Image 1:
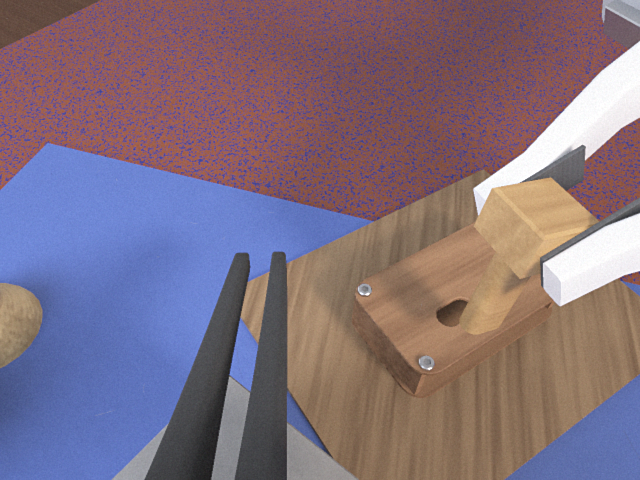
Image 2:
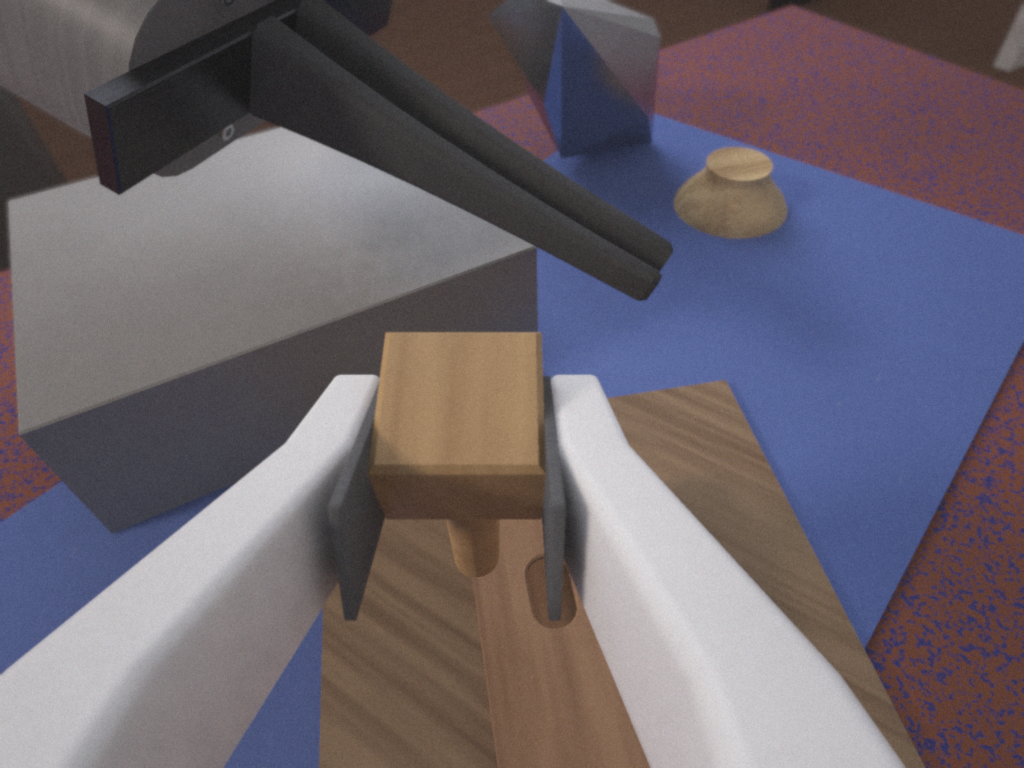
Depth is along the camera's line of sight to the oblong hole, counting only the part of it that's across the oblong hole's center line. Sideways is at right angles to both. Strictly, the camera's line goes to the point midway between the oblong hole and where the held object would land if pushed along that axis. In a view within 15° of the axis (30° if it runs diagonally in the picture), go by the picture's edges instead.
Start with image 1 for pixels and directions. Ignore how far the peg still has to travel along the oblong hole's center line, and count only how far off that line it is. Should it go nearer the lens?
No

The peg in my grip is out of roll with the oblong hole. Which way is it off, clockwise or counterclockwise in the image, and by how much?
Clockwise, by 10°.

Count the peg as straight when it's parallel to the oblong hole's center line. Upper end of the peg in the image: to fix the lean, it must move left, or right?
left

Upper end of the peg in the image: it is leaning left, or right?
right

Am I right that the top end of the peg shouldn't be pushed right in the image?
Yes

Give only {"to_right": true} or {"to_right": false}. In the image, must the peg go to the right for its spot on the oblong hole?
{"to_right": false}

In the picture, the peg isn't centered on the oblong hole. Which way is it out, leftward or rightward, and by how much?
Rightward, 10.1 mm

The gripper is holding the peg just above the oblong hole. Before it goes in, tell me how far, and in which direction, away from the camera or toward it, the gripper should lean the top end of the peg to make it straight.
9 degrees, toward the camera
